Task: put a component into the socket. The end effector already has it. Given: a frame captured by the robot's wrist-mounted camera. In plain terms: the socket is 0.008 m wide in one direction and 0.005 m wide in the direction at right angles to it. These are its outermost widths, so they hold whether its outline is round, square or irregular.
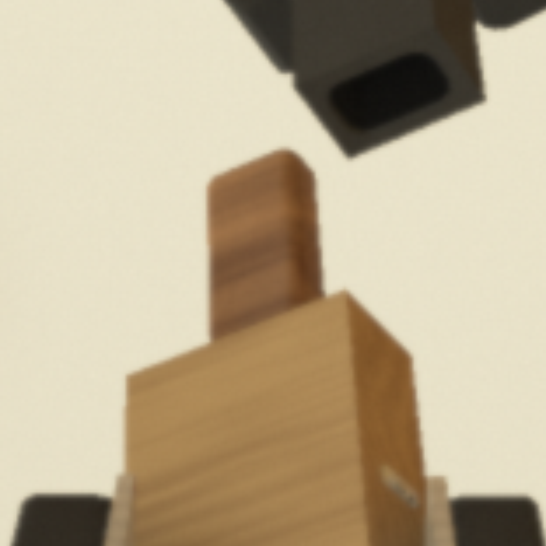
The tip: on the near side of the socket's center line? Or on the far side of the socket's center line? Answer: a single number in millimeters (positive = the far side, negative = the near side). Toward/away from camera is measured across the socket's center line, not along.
7.1
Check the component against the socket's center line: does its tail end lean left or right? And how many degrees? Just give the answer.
Right, 3°
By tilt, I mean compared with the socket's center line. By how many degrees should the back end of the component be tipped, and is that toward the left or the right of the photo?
3°, toward the left.
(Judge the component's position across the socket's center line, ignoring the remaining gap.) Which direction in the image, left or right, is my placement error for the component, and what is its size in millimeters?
Left, 9.3 mm
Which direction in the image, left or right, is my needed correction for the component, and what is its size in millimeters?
Right, 9.3 mm
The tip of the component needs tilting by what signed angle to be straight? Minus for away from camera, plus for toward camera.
-7°
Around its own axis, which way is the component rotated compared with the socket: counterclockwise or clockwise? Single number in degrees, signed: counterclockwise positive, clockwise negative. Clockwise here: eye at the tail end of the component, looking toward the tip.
0
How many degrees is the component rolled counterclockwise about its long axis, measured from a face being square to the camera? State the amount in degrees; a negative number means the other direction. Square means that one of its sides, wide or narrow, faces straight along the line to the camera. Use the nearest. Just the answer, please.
29
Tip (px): (260, 178)
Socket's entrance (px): (390, 94)
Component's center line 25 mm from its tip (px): (277, 513)
